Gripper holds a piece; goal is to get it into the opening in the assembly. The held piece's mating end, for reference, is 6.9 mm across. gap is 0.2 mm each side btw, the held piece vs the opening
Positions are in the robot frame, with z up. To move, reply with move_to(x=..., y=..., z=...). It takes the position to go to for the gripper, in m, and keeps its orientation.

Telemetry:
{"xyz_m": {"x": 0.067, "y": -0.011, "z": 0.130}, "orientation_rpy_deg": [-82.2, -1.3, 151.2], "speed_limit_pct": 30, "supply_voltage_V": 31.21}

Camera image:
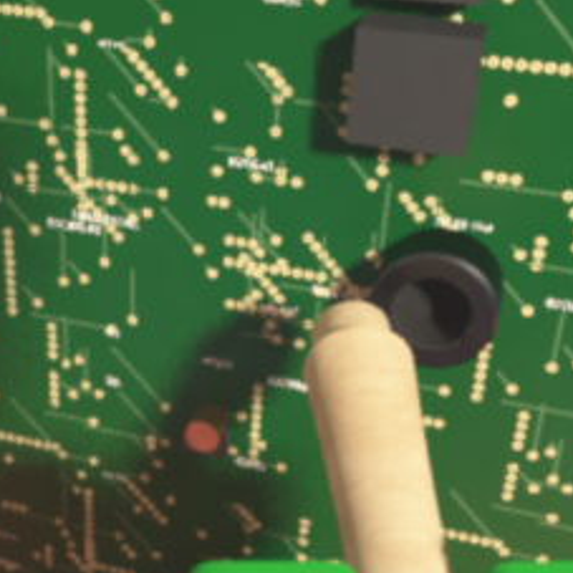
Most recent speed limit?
30%
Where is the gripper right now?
{"x": 0.067, "y": -0.011, "z": 0.130}
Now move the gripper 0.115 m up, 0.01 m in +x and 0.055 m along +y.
move_to(x=0.077, y=0.044, z=0.245)
